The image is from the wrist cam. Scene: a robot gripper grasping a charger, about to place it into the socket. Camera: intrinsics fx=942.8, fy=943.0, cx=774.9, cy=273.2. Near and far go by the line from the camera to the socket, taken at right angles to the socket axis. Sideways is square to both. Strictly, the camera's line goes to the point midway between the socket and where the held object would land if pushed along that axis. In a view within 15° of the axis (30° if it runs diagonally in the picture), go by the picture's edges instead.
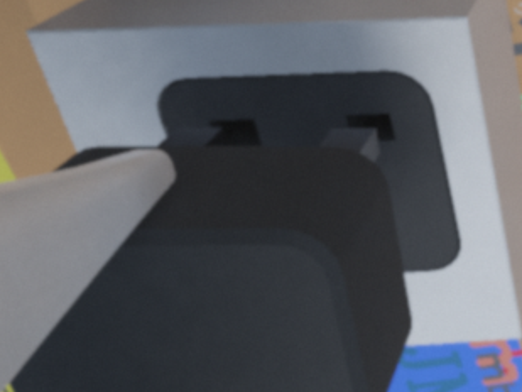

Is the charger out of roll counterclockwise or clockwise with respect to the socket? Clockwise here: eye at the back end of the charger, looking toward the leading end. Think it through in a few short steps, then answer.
Across its leading end, its midline runs from (198, 195) to (388, 194)
Matched to the socket, that would run from (200, 199) to (387, 190)
So it's rolled about 3° clockwise
Answer: Clockwise
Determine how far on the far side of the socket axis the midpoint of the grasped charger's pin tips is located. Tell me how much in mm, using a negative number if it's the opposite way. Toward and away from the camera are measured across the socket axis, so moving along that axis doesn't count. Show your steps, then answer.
Leading end at (294, 194), socket at (318, 181)
Gap along the axis ≈ 15.8 mm
Pushed straight in, it lands at (324, 153)
Its miss has a component of 27.3 px closer to the camera
Scale that way ≈ 5.03 px/mm
Offset = 27.3 / 5.03 = 5.4 mm
Answer: -5.4
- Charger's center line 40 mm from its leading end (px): (188, 342)
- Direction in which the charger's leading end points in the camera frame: [-0.11, -0.52, 0.85]
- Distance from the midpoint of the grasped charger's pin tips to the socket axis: 5.7 mm
